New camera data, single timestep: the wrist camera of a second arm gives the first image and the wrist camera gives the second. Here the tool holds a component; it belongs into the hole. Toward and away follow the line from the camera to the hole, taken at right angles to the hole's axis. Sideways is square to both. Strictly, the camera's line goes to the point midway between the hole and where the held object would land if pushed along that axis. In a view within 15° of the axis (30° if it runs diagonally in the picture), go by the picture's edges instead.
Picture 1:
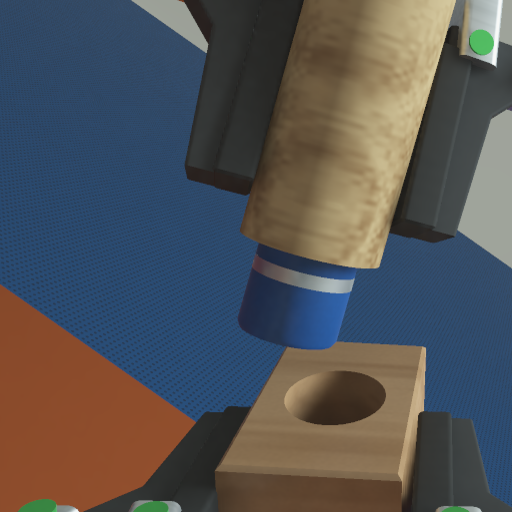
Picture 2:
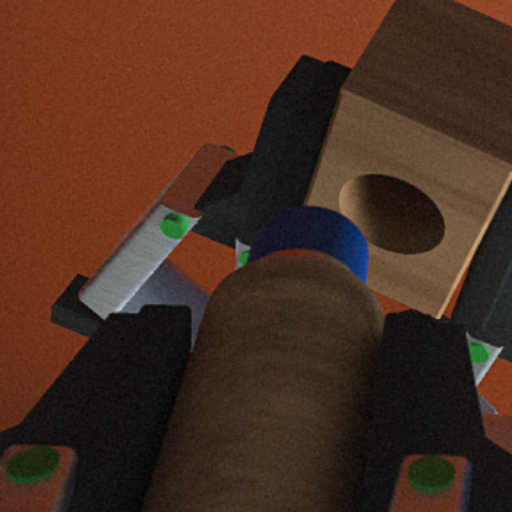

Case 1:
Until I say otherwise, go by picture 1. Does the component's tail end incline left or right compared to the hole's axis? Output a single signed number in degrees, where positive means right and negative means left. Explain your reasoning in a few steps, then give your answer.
Leading end at x=286, y=332
50 mm back along its center line: x=367, y=49
If it were straight, that would be at x=277, y=31
The difference has a component of 90.8 px right
At about 6.46 px/mm, that's 90.8 / 6.46 = 14.1 mm
Its tail end leans asin(14.1 / 50) = 16° that way, so its leading end points left
Answer: 16
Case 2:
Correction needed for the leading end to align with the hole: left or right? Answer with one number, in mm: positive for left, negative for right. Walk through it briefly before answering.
Leading end at x=286, y=332, hole at x=335, y=396
Gap along the axis ≈ 11.7 mm
Pushed straight in, it lands at x=288, y=393
Its miss has a component of 47.2 px left
Scale that way ≈ 5.88 px/mm
Offset = 47.2 / 5.88 = 8.0 mm
Answer: -8.0
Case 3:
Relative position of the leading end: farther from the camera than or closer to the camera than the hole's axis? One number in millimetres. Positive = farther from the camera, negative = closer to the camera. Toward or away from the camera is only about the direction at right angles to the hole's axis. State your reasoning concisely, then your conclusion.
Picture 1: leading end at x=286, y=332, hole at x=335, y=396
Picture 2: leading end at x=311, y=250, hole at x=391, y=215
Let g be the gap along the axis, d the offset away from picture 1's camera, and s the offset to the right in picture 1
s ≈ -8.0 mm
In picture 1 it looks 10.9 mm out along the axis: 0.85 g + 0.53 d + 0.02 s = 10.9
In picture 2 it looks 9.4 mm out along the axis: 0.79 g - 0.59 d - 0.17 s = 9.4
Solving: g = 11.7 mm, d = 2.1 mm
Answer: 2.1
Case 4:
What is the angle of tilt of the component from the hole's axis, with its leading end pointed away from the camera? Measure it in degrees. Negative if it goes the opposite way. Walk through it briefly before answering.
If it were straight, the component would be seen about 63° from end-on
It's seen about 75° from end-on
Its tail end leans 75 - 63 = 12° farther from the camera, so its leading end points closer to the camera
Answer: -12
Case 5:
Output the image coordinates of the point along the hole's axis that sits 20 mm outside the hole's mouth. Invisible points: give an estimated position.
x=335, y=291
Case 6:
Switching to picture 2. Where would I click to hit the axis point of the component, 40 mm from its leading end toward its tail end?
x=262, y=488
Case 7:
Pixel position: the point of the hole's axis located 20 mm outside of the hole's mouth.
x=340, y=320
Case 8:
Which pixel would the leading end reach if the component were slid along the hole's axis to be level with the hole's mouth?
x=342, y=192
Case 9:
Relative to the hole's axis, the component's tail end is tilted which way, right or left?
right
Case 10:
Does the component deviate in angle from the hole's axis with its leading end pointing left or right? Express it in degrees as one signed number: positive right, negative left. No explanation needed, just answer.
-12
